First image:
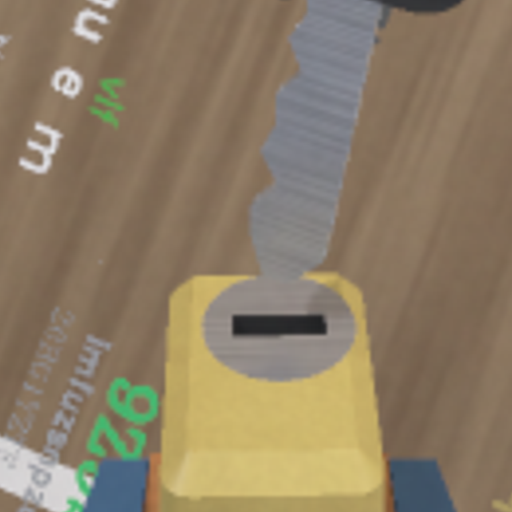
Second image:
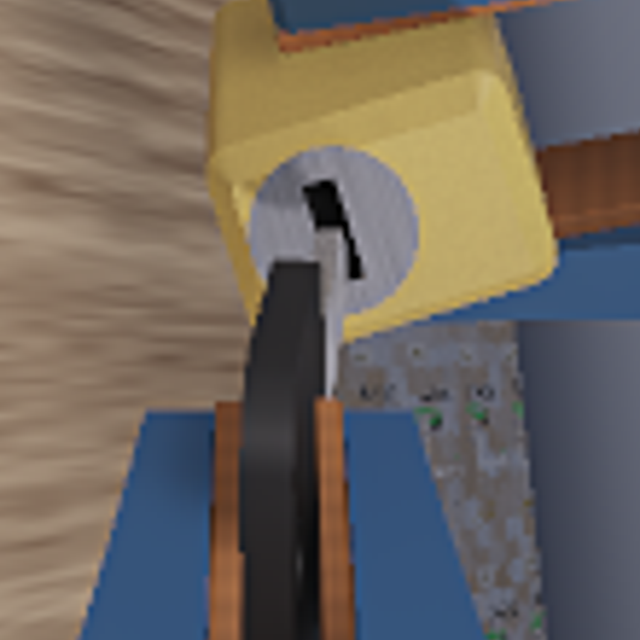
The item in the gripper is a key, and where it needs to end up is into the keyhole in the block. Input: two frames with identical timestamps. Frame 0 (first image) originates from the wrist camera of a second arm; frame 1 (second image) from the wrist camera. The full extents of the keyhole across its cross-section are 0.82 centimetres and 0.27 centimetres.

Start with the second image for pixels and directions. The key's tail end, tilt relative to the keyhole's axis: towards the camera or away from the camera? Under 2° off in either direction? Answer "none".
Towards
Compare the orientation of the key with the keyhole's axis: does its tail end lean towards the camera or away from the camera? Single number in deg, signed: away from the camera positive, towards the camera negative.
-10.3
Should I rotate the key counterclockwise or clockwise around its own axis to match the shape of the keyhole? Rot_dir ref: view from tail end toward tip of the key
Counterclockwise
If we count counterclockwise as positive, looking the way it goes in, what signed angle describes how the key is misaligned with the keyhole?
-16.7°
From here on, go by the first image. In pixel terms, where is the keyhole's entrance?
(278, 325)
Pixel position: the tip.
(277, 273)
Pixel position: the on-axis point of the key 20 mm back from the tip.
(324, 58)
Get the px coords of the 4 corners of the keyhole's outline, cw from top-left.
(231, 315), (325, 314), (327, 335), (231, 336)
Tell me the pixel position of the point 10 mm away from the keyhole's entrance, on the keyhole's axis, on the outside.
(279, 221)
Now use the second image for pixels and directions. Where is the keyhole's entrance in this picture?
(333, 231)
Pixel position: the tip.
(333, 268)
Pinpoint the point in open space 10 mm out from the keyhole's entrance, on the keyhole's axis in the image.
(338, 304)
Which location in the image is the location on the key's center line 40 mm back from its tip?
(282, 521)
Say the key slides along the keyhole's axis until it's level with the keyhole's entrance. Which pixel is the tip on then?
(331, 234)
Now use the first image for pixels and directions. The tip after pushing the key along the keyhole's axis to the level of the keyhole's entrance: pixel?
(277, 323)
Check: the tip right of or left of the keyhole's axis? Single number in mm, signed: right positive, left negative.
0
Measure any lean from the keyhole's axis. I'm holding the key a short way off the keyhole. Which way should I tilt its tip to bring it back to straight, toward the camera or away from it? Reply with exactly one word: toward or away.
away
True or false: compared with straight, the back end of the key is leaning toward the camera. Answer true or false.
false
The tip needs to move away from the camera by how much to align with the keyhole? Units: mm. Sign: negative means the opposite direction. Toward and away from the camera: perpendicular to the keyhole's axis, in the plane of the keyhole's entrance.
0
